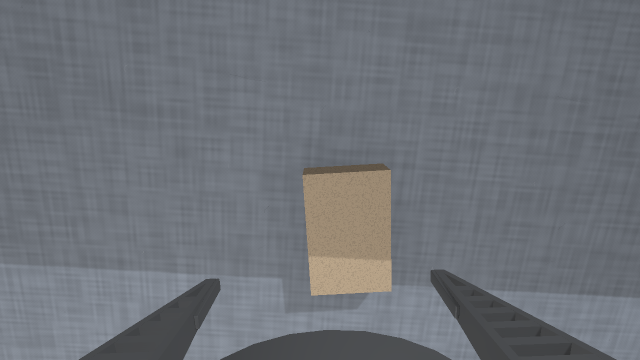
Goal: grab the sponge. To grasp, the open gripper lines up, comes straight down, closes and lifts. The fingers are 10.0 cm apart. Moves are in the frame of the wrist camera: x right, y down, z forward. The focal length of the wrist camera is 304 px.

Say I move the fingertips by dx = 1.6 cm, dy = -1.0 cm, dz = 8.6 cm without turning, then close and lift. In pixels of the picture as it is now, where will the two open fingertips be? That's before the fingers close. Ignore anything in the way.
(278, 231) and (409, 226)

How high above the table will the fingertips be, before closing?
0.6 cm

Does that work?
Yes

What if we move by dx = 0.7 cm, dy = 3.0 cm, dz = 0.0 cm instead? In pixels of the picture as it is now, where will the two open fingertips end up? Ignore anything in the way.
(235, 347) and (444, 339)

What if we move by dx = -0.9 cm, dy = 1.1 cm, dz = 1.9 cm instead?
(215, 292) and (400, 285)
